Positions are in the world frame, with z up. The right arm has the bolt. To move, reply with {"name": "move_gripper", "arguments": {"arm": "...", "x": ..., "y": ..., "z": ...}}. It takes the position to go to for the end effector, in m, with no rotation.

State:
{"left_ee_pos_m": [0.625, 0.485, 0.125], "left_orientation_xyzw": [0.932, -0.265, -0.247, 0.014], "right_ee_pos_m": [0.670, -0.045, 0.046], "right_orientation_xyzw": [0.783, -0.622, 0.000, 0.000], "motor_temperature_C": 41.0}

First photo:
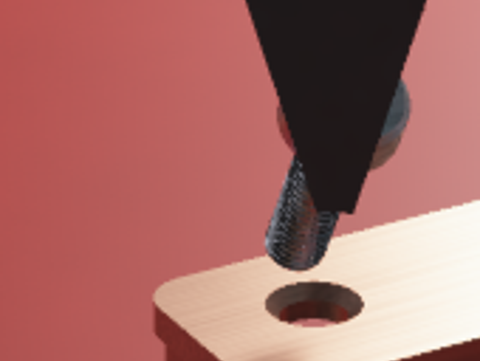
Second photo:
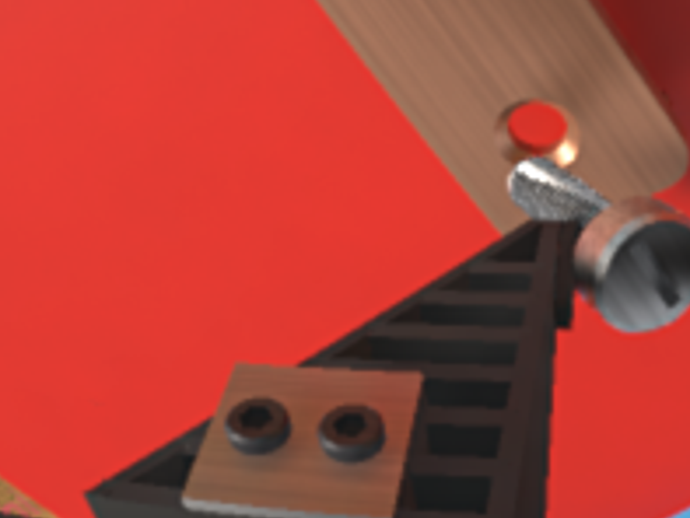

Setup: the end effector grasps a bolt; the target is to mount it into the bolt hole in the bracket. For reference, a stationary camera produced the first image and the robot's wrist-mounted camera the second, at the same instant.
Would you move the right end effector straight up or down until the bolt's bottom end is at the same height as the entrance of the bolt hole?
{"name": "move_gripper", "arguments": {"arm": "right", "x": 0.670, "y": -0.045, "z": 0.038}}
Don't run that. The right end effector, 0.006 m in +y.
{"name": "move_gripper", "arguments": {"arm": "right", "x": 0.670, "y": -0.039, "z": 0.046}}
